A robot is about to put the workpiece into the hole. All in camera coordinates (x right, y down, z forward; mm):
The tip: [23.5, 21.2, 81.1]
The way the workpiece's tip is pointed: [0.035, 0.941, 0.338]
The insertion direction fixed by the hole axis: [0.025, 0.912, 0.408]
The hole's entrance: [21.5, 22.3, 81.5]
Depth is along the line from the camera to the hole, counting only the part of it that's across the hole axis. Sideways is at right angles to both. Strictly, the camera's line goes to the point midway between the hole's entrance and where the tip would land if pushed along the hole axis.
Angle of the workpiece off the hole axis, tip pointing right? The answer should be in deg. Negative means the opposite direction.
+1.9
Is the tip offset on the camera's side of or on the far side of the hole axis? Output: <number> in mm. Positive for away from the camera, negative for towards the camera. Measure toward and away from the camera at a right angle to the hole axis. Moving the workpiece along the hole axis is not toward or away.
+1
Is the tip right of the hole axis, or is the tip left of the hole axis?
right
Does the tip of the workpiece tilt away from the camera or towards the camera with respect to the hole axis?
towards
